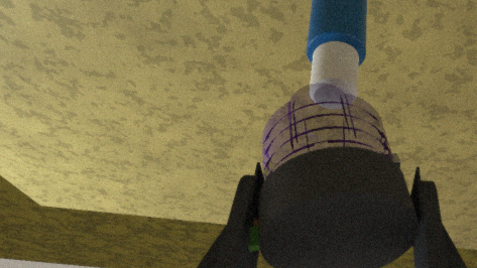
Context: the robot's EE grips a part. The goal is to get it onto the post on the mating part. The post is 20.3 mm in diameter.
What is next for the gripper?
Tilt the part's back end 10° to the left and 14° further from the camera, pivoting on its leading end. Move the part 5.9 mm to the right and 1.0 mm further from the camera. Then guide it straight on.

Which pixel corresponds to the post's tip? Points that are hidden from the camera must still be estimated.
(333, 97)

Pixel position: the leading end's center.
(318, 107)

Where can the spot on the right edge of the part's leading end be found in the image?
(348, 106)

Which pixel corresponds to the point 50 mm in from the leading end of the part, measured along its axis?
(334, 207)

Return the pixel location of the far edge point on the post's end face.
(332, 109)

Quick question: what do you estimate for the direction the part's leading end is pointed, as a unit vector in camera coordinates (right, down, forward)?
[-0.10, -0.72, 0.68]

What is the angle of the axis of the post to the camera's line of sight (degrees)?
53°

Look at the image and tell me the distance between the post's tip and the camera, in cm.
17.2 cm

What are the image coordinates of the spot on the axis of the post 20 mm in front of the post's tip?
(330, 138)

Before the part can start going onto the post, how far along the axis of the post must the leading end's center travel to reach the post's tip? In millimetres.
6.1 mm

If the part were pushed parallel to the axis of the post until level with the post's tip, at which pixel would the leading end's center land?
(319, 95)
